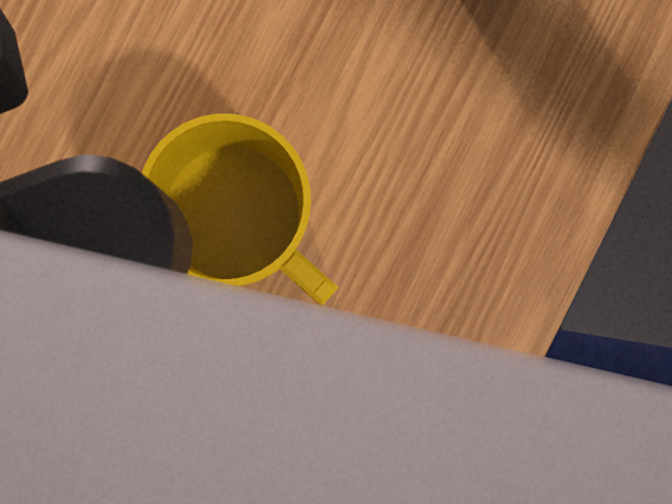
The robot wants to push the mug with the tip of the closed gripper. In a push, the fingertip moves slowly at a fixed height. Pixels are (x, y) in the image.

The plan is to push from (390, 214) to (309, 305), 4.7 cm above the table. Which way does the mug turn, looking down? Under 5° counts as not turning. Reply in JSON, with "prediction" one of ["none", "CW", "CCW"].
{"prediction": "CW"}
